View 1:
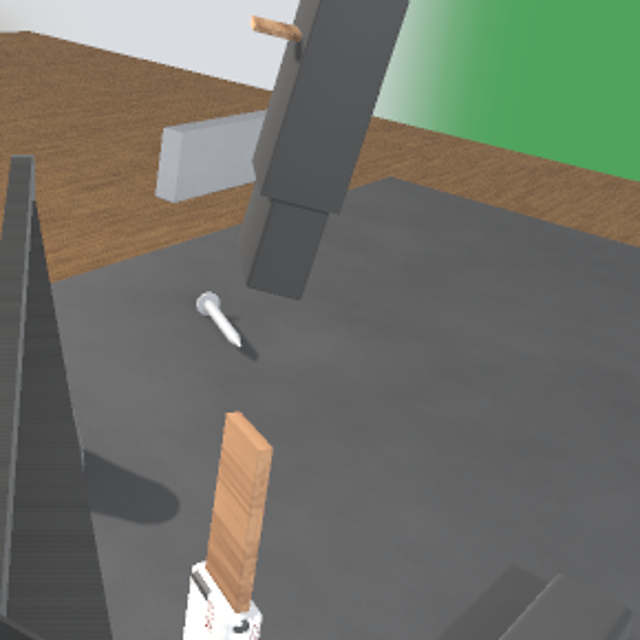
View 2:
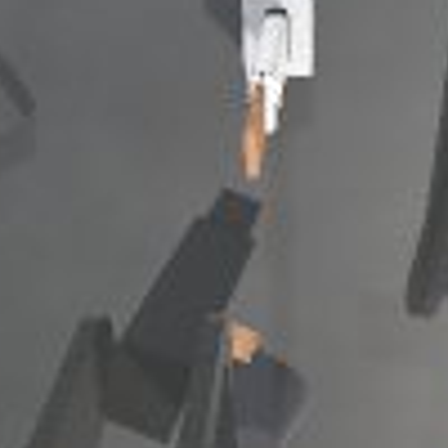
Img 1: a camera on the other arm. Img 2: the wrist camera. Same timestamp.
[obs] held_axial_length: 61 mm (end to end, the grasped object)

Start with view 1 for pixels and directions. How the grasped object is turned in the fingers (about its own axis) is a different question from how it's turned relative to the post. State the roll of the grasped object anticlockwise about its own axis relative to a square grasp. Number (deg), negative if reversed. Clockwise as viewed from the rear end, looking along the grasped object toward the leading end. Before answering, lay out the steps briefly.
Across its leading end, its midline runs from (240, 262) to (294, 275)
Square in the fingers, that would run from (243, 267) to (291, 270)
So it's rolled about 23° clockwise
Answer: -23
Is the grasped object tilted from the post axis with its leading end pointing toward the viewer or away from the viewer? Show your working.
If it were straight, the grasped object would be seen about 70° from end-on
It's seen about 67° from end-on
Its rear end leans 70 - 67 = 3° toward the viewer, so its leading end points away from the viewer
Answer: away
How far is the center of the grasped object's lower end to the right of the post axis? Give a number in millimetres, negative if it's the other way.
-0.6
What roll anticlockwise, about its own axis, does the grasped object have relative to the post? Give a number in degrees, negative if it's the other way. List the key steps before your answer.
Across its leading end, its midline runs from (240, 262) to (294, 275)
Matched to the post, that would run from (243, 267) to (291, 270)
So it's rolled about 22° clockwise
Answer: -22
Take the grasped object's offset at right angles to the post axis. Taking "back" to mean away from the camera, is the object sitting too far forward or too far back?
too far back
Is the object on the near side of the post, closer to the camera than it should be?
No
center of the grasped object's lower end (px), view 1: (267, 269)
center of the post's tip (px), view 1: (249, 430)
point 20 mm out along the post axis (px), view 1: (266, 308)
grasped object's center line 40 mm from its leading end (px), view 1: (344, 25)
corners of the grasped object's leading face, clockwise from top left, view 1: (237, 239), (288, 252), (301, 302), (245, 287)
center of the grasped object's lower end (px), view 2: (229, 231)
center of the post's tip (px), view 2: (251, 154)
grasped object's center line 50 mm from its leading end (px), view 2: (163, 355)
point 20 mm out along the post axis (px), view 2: (241, 199)
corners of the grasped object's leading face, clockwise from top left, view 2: (223, 185), (264, 203), (234, 274), (195, 258)
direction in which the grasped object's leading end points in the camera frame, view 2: [0.09, -0.38, 0.92]
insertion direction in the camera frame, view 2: [0.00, -0.50, 0.87]
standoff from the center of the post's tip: 24.1 mm
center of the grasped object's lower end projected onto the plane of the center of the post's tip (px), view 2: (241, 175)
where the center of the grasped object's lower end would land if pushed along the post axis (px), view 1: (247, 412)
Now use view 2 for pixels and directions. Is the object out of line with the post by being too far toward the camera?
No
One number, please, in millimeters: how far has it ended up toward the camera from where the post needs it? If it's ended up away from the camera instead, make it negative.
-5.4 mm
